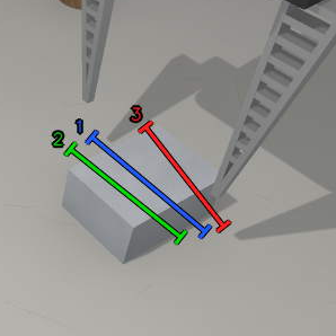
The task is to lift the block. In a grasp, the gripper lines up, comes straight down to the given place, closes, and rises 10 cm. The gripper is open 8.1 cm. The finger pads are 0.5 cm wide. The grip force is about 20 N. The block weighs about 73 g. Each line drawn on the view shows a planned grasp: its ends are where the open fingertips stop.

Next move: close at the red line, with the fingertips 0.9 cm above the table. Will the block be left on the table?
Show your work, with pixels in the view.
Open fingertips: [145, 126] and [223, 226]
Way in: clear.
The fingers overlap it by 1.8 cm from their tips.
They only catch its edge, so the first finger pushes it aside.
Answer: Yes.
